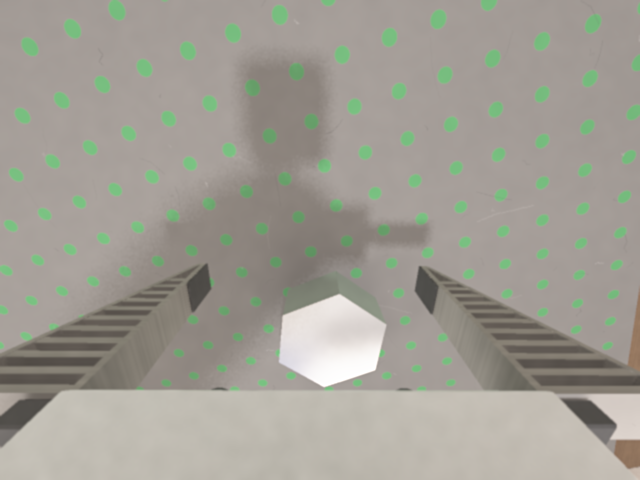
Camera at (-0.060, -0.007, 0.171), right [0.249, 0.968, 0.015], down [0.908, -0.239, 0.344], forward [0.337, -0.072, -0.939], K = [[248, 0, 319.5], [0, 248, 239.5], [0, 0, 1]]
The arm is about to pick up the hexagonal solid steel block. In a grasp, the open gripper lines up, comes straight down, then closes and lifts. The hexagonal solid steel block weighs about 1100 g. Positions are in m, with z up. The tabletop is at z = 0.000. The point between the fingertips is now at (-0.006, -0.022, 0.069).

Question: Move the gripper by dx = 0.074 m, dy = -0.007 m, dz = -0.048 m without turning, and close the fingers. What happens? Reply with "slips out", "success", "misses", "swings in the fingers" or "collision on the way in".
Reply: success

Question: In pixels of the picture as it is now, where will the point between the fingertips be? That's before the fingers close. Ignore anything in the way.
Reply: (331, 333)
